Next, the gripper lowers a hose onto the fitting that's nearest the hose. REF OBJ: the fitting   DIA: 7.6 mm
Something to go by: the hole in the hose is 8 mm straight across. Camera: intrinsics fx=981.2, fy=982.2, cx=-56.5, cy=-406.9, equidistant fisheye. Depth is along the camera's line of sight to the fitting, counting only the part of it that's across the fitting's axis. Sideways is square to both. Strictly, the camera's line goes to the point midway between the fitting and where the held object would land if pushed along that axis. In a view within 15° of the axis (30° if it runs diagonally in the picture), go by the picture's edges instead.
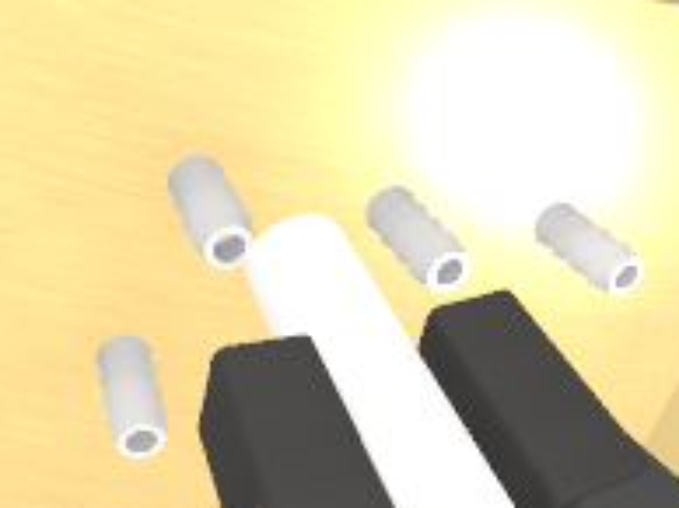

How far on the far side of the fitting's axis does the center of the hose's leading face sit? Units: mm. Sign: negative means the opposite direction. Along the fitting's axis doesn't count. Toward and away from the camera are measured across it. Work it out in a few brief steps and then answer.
Leading end at [293, 253], fitting at [229, 248]
Gap along the axis ≈ 2.9 mm
Pushed straight on, it lands at [287, 242]
Its miss has a component of 22.7 px away from the camera
Scale that way ≈ 6.88 px/mm
Offset = 22.7 / 6.88 = 3.3 mm
=> +3.3
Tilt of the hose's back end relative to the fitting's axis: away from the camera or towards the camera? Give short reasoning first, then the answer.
If it were straight, the hose would be seen about 33° from end-on
It's seen about 44° from end-on
Its back end leans 44 - 33 = 11° away from the camera, so its leading end points towards the camera
=> away
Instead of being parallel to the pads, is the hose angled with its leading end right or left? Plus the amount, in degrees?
0°
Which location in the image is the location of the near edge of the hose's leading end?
[276, 222]
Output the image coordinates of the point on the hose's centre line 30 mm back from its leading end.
[389, 432]
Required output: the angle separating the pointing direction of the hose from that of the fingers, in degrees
0°
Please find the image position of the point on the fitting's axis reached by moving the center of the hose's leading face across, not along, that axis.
[235, 259]
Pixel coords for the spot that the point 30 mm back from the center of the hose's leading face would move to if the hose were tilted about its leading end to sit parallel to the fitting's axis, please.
[384, 393]
